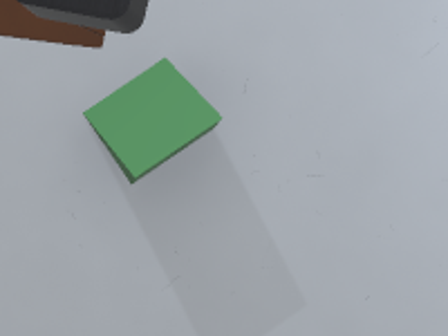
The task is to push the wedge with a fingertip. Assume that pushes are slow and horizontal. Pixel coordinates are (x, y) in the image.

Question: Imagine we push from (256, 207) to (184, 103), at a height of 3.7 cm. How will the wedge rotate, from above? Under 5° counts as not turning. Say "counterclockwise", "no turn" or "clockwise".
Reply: counterclockwise
